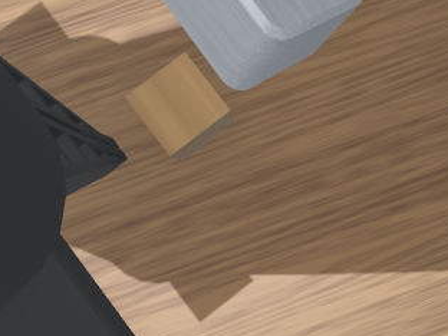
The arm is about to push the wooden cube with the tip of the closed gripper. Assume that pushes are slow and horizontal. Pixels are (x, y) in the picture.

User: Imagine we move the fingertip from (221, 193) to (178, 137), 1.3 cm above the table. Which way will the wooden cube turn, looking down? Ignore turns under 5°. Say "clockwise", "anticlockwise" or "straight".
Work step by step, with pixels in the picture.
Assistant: In the picture, it goes mostly up.
The center of mass is at (183, 110).
The push's line passes left of the center of mass.
Pushing up, left of the center of mass, turns it clockwise.
Answer: clockwise
